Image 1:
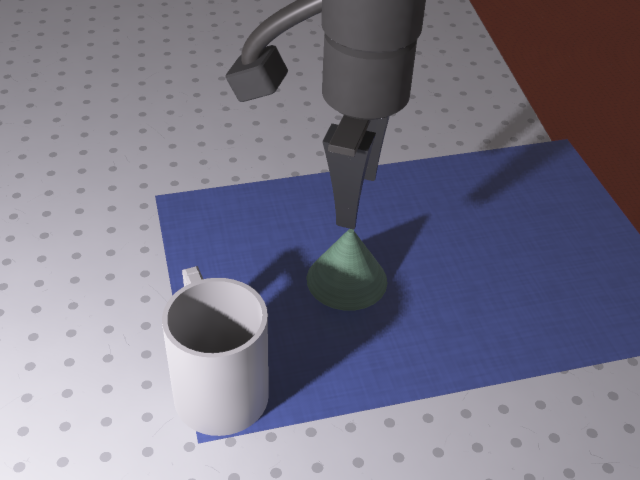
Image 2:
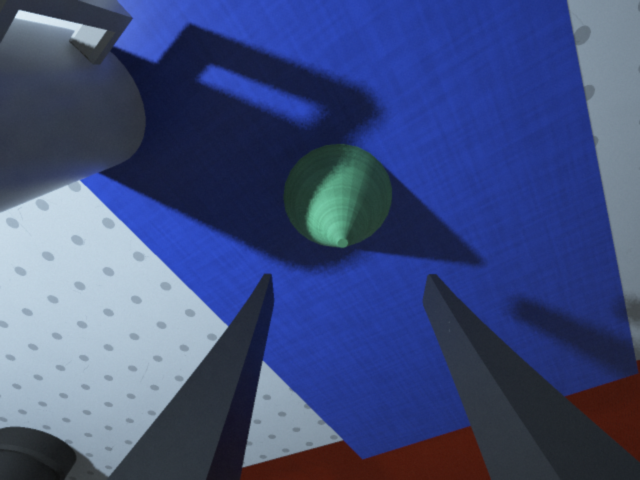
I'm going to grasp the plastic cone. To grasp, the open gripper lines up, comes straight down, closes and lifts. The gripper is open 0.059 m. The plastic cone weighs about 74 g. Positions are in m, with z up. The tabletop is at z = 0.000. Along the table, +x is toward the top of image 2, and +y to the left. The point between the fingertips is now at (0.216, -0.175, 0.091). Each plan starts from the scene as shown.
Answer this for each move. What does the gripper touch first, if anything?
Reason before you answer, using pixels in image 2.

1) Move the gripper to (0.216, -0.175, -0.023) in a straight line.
Path of the gripper's tip: (348, 287) to (337, 191)
Height above the table: 0.091 m to -0.023 m
After 0.079 m, a finger hits the plastic cone at (291, 204).
Answer: The plastic cone

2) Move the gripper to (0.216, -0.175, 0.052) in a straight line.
Path of the gripper's tip: (348, 287) to (343, 241)
Height above the table: 0.091 m to 0.052 m
Nothing is in the way.
Answer: Nothing

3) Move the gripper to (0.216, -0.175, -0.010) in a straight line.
Path of the gripper's tip: (348, 287) to (337, 198)
Height above the table: 0.091 m to -0.010 m
After 0.080 m, a finger hits the plastic cone at (291, 203).
Answer: The plastic cone
